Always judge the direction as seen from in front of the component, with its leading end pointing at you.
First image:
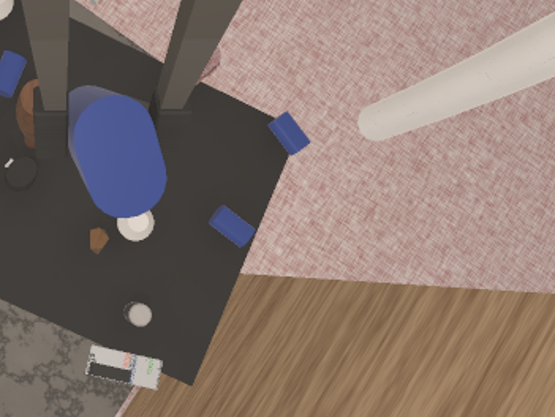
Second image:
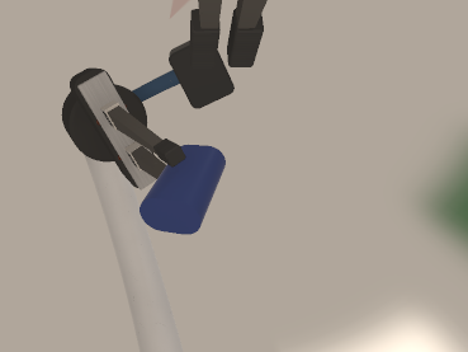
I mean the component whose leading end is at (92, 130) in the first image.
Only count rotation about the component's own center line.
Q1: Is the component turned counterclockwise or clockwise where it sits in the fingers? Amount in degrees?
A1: 19 deg clockwise
